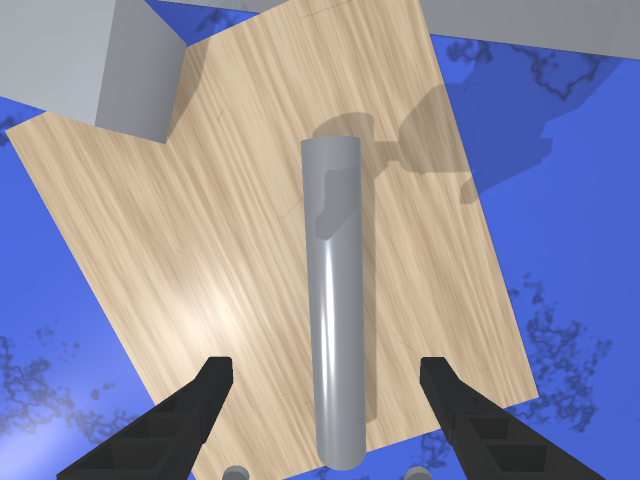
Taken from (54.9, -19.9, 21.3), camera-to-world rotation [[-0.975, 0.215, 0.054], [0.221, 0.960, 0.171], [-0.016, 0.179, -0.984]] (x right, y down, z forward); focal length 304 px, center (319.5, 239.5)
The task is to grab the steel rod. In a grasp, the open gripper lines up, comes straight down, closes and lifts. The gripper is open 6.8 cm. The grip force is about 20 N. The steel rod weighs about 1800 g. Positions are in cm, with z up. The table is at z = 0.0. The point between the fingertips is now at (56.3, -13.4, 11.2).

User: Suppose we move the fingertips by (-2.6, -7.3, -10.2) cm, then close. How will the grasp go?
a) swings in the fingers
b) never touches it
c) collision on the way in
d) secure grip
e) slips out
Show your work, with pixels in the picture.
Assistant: Open fingertips: (288, 168) and (393, 167)
Their height above the table: 1.0 cm
Way in: clear.
The fingers overlap it by 2.6 cm from their tips.
Width at the pads: 3.6 cm
Once gripped, the pads press on it head-on.
Weight: about 1800 g
Center of mass: (336, 308), 9.3 cm horizontally from the middle of where it's gripped
That's more twist than the pads can resist.
Answer: a

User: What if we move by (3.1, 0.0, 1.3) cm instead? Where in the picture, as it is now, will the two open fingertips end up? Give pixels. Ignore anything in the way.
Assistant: (131, 412) and (338, 413)

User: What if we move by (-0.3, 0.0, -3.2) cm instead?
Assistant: (258, 328) and (404, 328)

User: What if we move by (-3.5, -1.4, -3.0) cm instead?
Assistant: (319, 287) and (472, 287)

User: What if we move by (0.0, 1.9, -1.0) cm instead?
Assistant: (253, 396) and (419, 396)

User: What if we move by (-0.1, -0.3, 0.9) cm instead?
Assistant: (225, 378) and (429, 378)
